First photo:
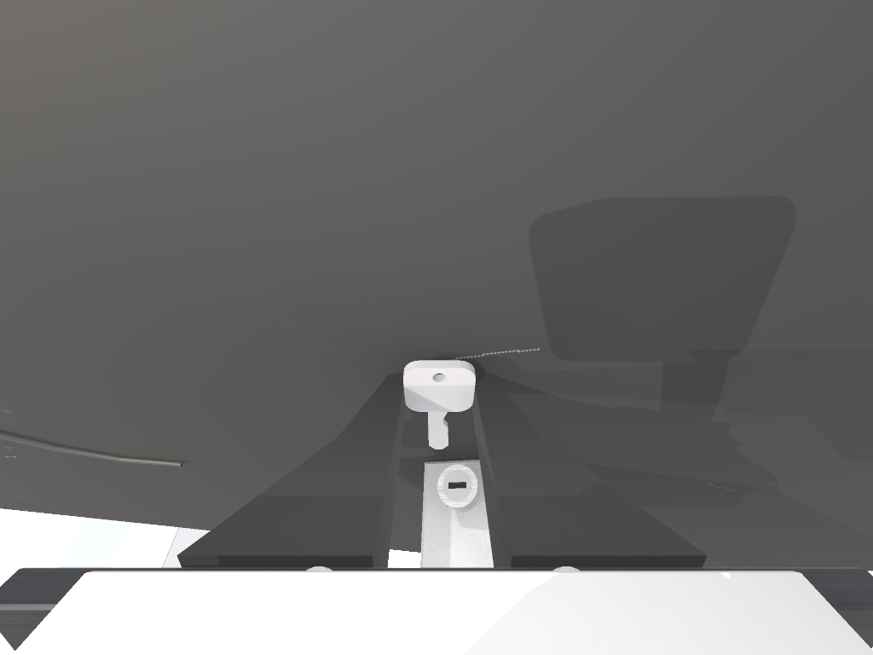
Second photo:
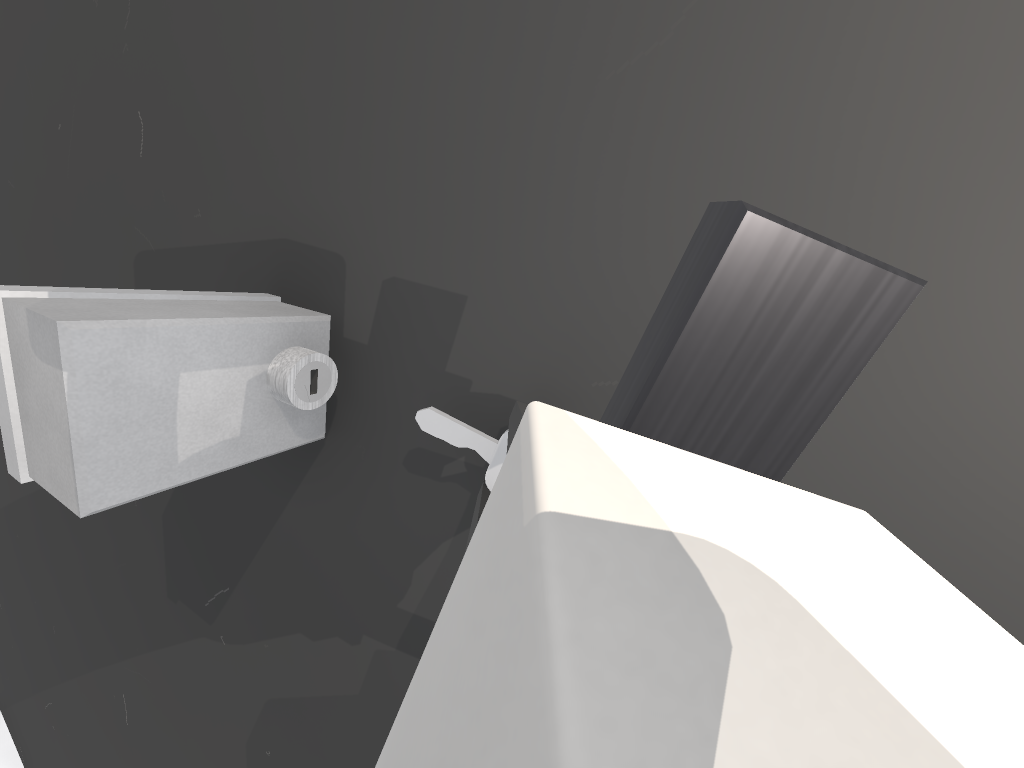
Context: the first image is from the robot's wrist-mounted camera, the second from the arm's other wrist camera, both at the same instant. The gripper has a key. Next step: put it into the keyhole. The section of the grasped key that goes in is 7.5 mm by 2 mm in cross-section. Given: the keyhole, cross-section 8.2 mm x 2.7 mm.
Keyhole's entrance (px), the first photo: (457, 485)
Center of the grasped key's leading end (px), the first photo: (438, 447)
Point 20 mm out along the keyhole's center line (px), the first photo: (448, 471)
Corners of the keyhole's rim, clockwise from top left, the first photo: (448, 482), (466, 481), (466, 488), (448, 488)
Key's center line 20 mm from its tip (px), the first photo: (439, 416)
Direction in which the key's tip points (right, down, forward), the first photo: [0.00, 0.74, 0.67]
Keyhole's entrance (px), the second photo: (313, 381)
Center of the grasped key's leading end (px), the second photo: (417, 413)
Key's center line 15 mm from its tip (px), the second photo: (463, 437)
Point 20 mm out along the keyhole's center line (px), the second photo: (360, 399)
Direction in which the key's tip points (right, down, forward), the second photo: [-0.89, -0.43, 0.18]
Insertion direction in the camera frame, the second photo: [-0.88, -0.25, 0.40]
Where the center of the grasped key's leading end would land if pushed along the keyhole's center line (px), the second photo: (323, 380)
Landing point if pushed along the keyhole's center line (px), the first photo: (457, 477)
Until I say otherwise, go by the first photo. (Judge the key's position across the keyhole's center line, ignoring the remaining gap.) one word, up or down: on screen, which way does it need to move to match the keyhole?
down
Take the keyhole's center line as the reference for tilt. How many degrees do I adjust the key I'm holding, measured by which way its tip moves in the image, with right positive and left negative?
12.9°
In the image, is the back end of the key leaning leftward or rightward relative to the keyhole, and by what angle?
Rightward, 12.9°
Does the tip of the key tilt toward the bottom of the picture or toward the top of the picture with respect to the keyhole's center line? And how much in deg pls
9.0° down
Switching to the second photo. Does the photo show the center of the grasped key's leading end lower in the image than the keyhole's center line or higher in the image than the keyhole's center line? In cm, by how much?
0.15 cm higher
